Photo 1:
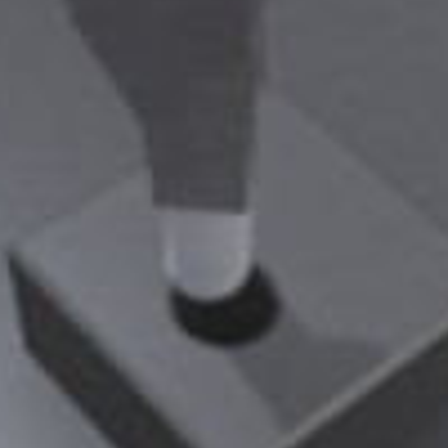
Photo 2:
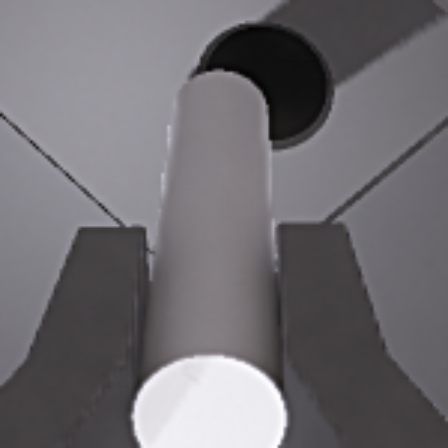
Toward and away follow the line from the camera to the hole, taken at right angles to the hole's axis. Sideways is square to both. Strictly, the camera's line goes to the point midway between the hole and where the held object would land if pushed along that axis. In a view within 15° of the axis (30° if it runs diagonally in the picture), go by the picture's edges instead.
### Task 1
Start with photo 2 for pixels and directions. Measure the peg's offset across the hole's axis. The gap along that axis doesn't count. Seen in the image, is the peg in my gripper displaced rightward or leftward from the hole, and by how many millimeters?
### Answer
Leftward, 4.2 mm
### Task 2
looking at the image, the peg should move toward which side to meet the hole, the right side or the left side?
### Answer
the right side
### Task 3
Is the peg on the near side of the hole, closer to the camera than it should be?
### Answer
No
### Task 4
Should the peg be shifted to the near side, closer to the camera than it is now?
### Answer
Yes
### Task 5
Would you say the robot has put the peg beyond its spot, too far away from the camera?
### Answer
Yes
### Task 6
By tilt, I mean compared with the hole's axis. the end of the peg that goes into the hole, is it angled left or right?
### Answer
left
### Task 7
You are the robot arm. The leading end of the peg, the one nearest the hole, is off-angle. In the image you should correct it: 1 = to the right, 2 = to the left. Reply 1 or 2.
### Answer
1
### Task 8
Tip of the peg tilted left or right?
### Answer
Left
